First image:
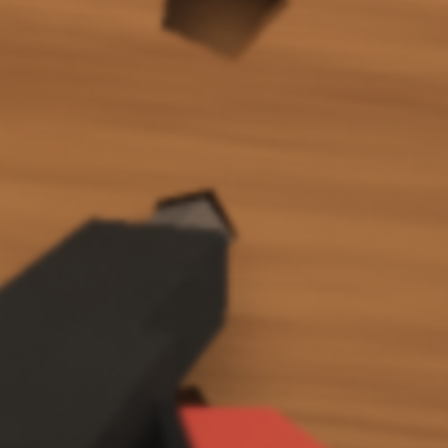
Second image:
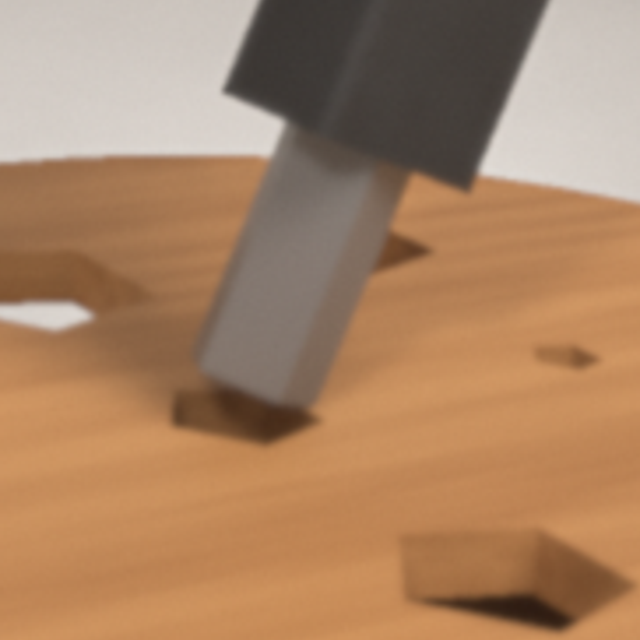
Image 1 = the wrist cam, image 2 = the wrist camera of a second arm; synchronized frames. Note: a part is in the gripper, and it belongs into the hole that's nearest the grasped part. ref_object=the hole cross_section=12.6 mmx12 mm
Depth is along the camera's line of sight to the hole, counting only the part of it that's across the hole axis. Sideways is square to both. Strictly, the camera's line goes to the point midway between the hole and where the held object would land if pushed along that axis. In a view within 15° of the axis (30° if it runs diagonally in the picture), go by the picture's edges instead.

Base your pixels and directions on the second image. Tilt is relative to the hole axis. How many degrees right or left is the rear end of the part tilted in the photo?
17.0° right.
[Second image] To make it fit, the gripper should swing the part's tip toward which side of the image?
Right
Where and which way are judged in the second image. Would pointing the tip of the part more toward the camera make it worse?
Yes
